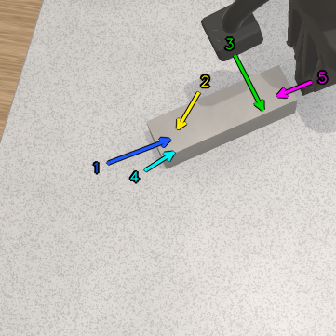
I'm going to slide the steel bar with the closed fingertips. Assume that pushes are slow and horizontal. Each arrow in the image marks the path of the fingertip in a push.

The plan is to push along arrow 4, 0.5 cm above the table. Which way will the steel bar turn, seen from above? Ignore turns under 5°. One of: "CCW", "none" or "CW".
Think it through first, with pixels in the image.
The push goes from [145, 170] to [172, 152].
In the image, it goes mostly right.
The center of mass is at [222, 117]. Projected to the push's height, it's at [223, 121].
The push's line passes through the center of mass.
Pushing right, through the center of mass, slides it with almost no turn.
Answer: none
